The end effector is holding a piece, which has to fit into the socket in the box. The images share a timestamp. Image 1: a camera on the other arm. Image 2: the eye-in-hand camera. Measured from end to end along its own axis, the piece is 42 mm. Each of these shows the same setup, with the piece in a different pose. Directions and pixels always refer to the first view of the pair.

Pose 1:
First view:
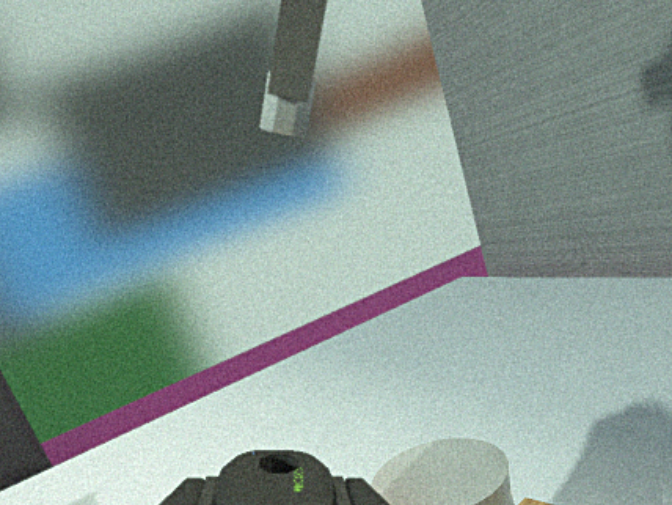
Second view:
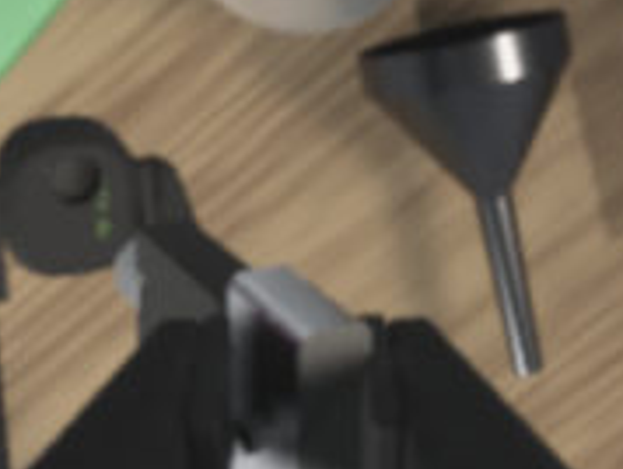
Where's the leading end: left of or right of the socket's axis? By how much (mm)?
right, 0.5 mm
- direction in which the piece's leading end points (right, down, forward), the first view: [-0.19, 0.89, 0.42]

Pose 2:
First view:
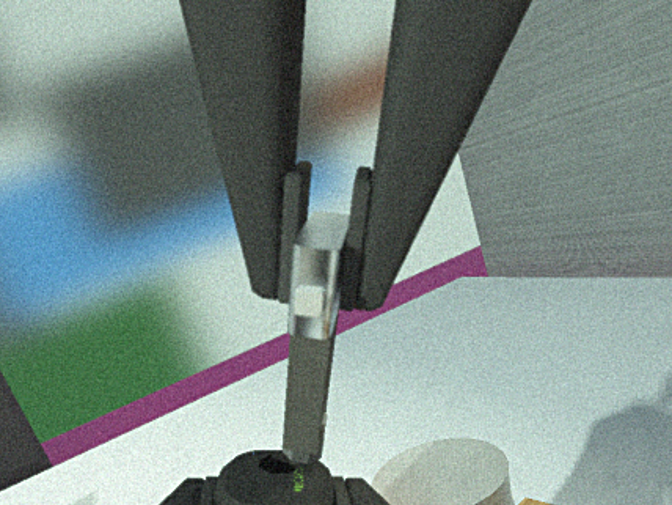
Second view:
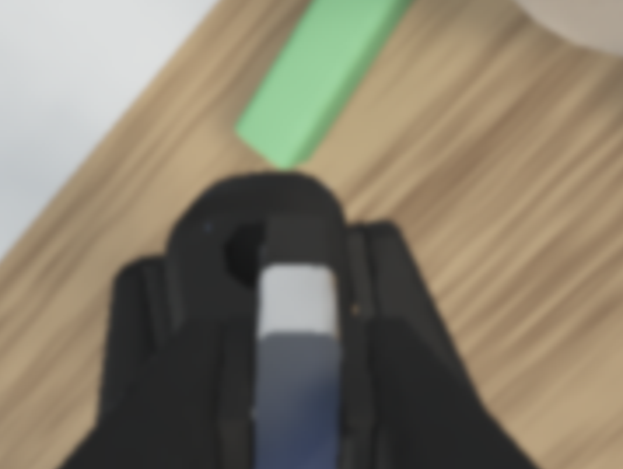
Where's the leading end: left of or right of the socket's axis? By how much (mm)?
right, 4.5 mm
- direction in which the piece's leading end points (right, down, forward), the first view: [-0.07, 0.87, 0.49]

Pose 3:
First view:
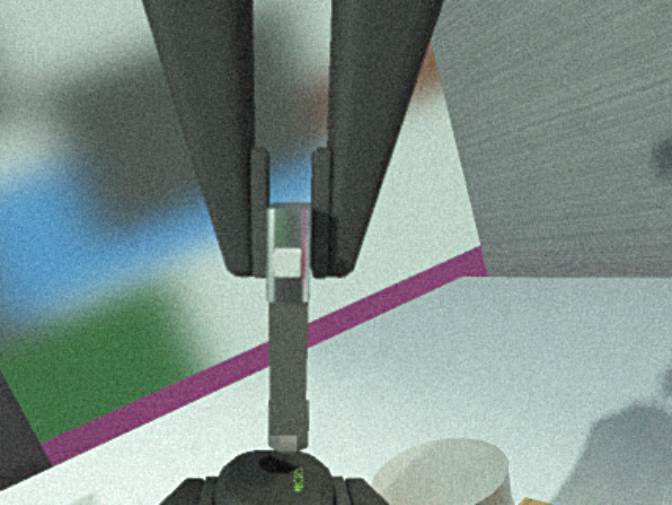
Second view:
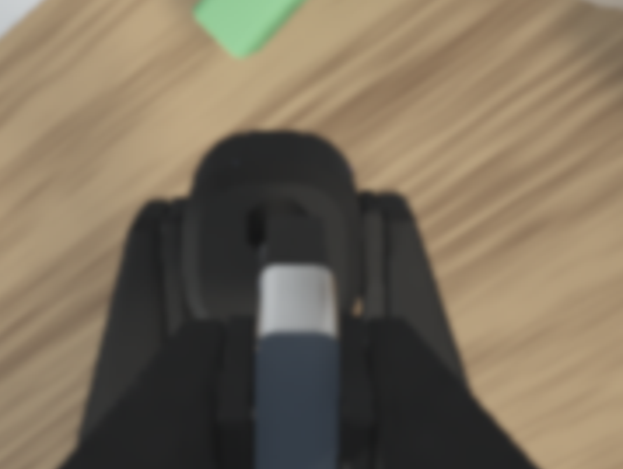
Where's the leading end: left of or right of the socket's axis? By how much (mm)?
right, 1.7 mm
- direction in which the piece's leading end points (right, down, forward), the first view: [-0.01, 0.94, 0.34]

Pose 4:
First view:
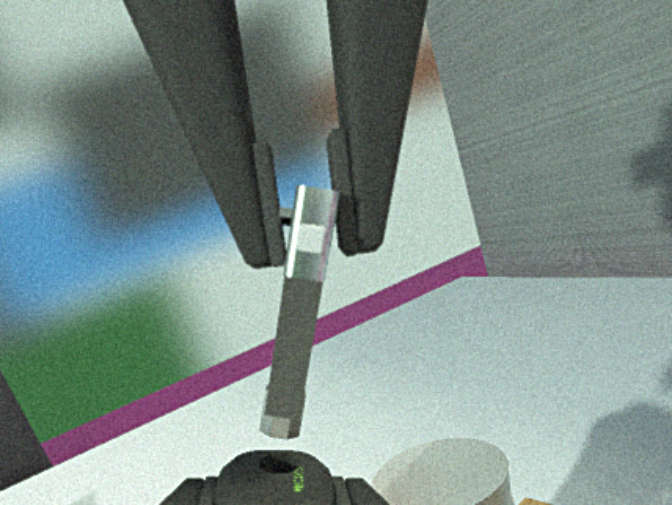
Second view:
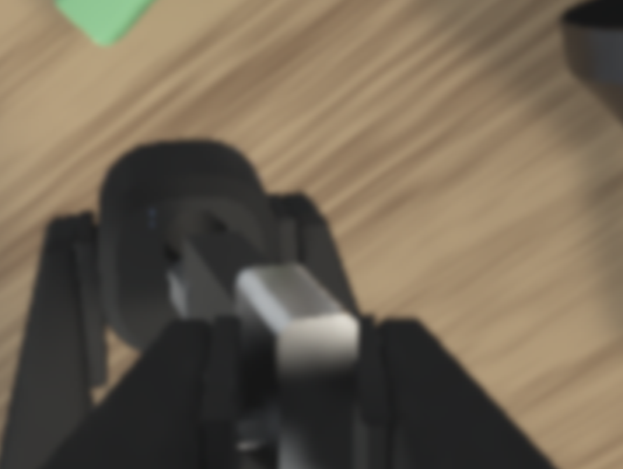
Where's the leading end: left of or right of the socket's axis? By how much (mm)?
0.0 mm
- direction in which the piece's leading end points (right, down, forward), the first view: [-0.15, 0.96, 0.25]

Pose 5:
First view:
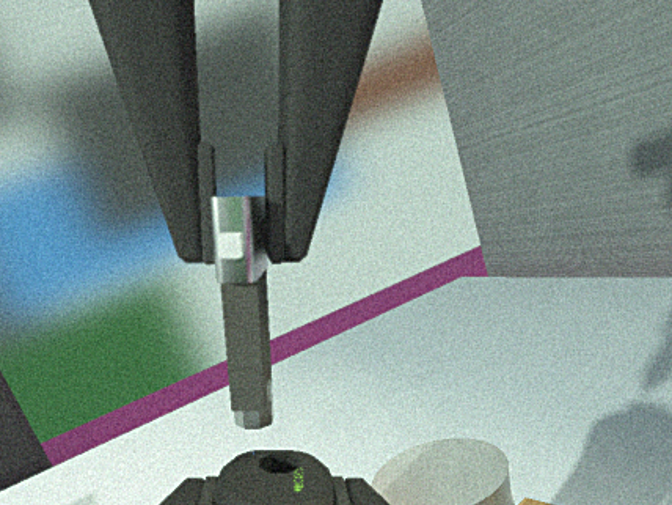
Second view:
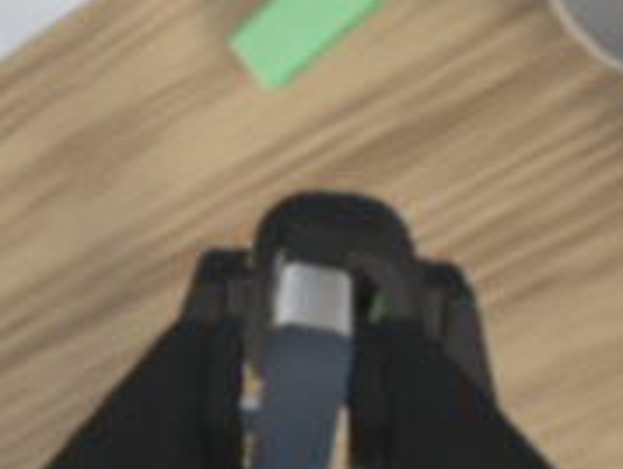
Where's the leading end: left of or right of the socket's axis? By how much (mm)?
left, 4.7 mm
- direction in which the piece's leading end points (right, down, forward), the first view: [0.04, 0.95, 0.31]

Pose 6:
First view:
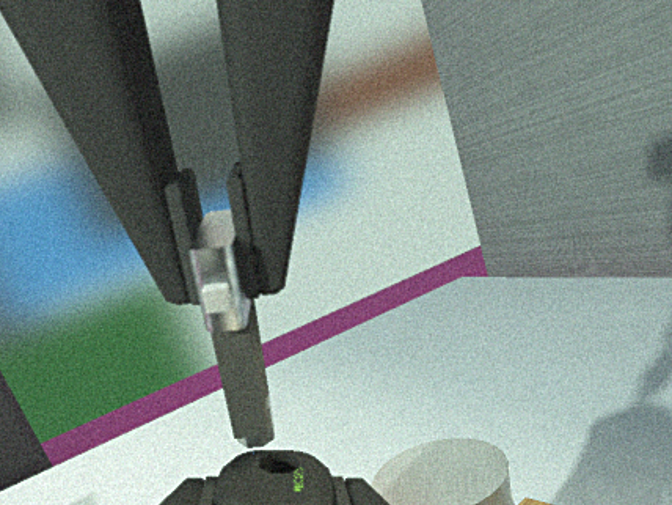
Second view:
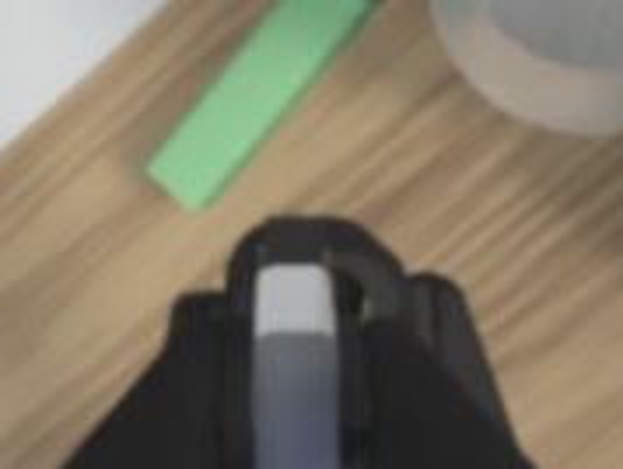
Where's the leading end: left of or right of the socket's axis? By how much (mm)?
left, 4.4 mm
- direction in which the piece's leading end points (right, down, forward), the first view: [0.12, 0.85, 0.51]
